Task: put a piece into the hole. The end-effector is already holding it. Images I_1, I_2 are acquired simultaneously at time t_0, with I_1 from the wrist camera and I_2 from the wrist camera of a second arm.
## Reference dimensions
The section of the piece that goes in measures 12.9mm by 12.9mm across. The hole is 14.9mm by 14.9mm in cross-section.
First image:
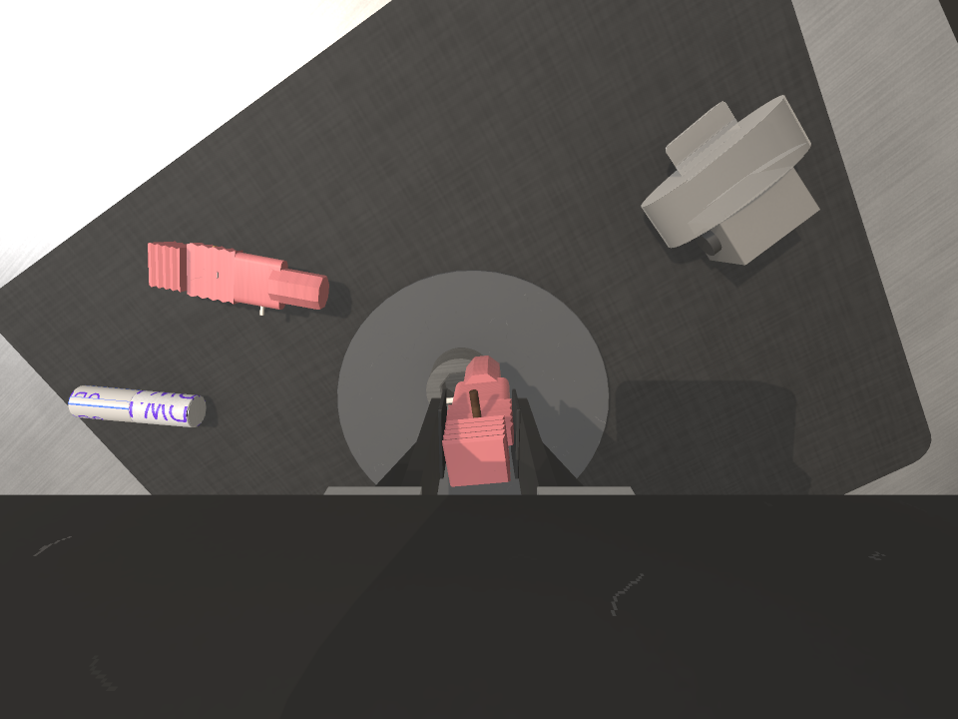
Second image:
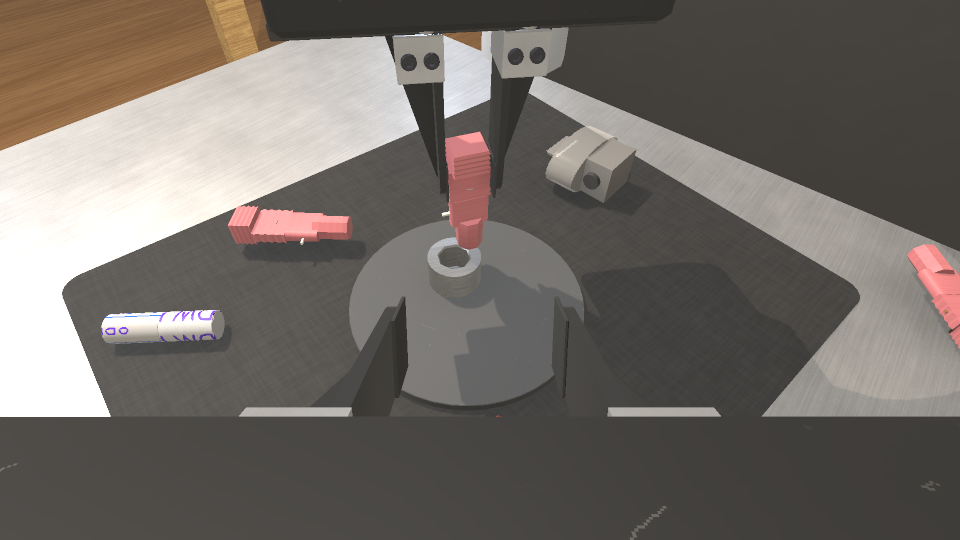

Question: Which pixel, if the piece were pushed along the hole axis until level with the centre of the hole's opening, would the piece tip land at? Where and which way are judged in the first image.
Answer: (483, 369)
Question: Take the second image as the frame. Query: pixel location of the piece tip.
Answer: (469, 240)
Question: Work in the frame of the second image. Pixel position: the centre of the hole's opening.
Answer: (454, 256)
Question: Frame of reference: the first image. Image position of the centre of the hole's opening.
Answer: (460, 391)
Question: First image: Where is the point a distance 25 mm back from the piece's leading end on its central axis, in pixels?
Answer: (481, 398)
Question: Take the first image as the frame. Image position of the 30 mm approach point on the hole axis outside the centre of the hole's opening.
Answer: (457, 422)
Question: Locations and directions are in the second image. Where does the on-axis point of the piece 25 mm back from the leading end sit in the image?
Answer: (468, 207)
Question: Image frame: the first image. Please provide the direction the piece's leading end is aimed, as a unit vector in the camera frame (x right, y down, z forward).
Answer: [0.04, -0.37, 0.93]
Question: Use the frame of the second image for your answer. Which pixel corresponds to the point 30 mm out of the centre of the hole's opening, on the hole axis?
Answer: (453, 212)
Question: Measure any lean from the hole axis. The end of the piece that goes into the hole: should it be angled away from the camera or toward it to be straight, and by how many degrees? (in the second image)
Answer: Toward the camera, 5°
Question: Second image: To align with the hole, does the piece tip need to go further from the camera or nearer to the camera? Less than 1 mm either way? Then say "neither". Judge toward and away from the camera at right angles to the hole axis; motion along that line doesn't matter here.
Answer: Nearer
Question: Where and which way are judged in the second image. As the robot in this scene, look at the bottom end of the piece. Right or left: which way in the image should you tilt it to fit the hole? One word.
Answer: left
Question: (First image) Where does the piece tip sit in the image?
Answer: (483, 370)
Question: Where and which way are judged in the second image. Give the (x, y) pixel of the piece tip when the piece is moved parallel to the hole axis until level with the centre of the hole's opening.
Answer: (469, 241)
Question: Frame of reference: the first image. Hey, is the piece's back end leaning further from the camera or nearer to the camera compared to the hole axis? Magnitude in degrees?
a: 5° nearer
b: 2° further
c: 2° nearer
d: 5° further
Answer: d
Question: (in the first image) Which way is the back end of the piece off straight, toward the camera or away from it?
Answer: Away from the camera, by 5°.
